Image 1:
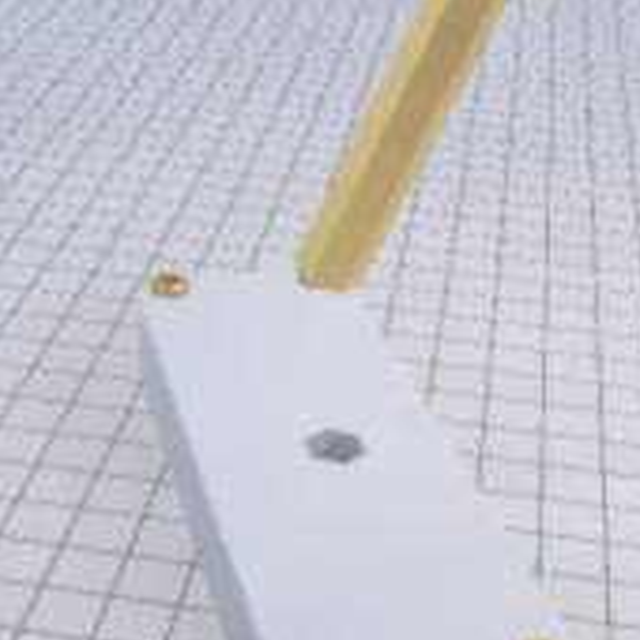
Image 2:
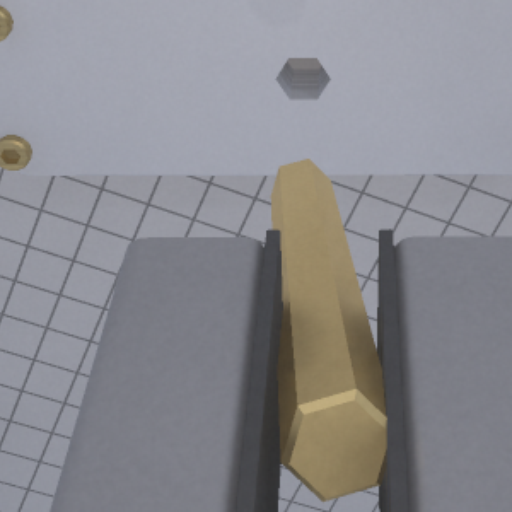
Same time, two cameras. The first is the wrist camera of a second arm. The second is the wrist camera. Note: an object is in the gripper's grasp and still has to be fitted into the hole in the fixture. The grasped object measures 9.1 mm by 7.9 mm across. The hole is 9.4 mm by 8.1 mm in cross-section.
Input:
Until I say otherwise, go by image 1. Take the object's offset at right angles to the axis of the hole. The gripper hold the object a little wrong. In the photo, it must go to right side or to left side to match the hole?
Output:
Right side
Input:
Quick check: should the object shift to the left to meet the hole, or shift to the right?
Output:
It should shift to the right.
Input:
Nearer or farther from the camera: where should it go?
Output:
farther
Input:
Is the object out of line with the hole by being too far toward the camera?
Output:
Yes
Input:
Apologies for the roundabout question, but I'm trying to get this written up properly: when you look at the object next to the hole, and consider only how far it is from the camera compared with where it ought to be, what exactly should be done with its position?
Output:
Move it farther from the camera
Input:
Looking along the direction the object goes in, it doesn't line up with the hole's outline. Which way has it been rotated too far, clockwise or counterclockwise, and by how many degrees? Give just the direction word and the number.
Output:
counterclockwise 13
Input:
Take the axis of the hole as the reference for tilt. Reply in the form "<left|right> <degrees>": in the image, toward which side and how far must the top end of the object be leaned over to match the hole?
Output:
left 21
